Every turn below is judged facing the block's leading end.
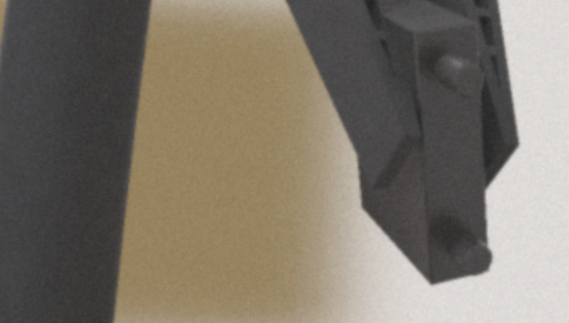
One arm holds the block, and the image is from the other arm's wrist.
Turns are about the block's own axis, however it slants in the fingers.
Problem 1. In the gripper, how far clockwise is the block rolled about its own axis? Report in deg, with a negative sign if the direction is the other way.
-16.2
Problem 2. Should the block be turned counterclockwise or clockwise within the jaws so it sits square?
clockwise
